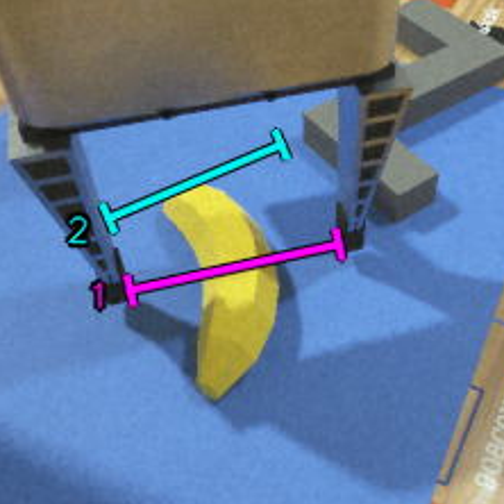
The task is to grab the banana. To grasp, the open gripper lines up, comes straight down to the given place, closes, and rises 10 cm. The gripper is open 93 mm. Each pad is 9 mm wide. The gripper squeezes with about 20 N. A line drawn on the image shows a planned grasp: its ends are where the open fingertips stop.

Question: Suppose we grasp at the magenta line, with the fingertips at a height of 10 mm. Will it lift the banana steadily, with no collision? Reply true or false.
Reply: true
